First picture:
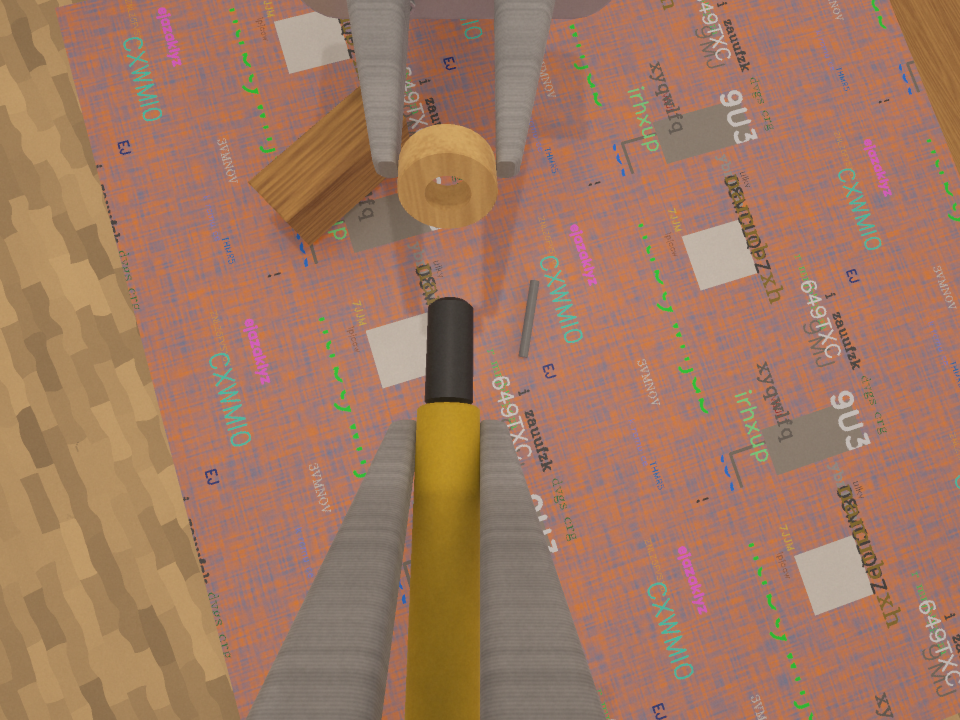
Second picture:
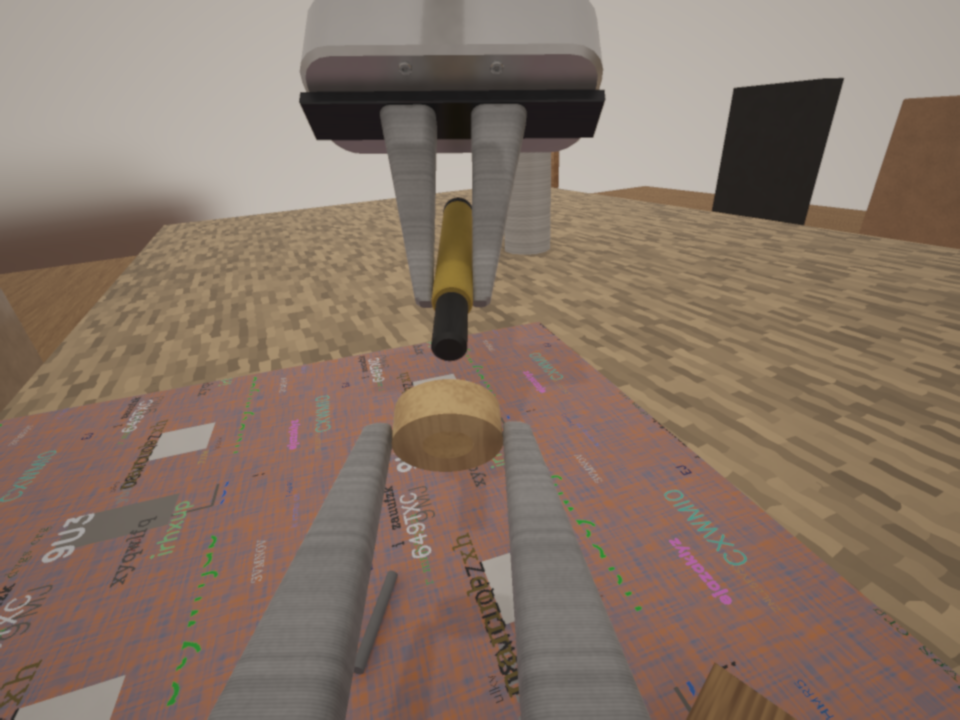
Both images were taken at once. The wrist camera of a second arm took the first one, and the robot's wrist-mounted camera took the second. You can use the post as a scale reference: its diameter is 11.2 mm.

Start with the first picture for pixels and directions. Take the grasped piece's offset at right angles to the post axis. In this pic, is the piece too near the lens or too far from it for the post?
Too near

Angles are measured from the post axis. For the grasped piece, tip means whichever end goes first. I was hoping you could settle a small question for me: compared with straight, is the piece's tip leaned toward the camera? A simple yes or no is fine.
Yes

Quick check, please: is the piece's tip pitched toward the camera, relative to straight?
Yes

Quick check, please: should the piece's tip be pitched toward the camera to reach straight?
No

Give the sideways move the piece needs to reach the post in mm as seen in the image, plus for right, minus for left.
+1 mm

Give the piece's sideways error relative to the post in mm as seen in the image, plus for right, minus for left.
-1 mm

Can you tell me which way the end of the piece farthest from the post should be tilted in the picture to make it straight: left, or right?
Right

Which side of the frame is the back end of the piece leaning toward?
Left

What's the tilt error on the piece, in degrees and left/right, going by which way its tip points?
2° right
